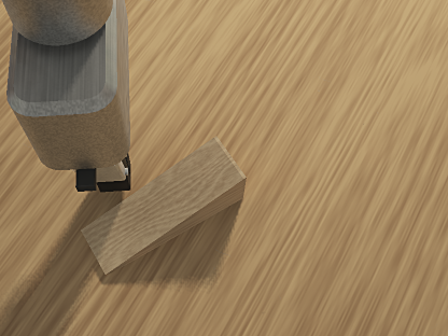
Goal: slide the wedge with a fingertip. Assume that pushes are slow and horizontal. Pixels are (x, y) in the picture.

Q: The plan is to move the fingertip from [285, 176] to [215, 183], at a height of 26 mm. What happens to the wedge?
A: It slides along with almost no turn.
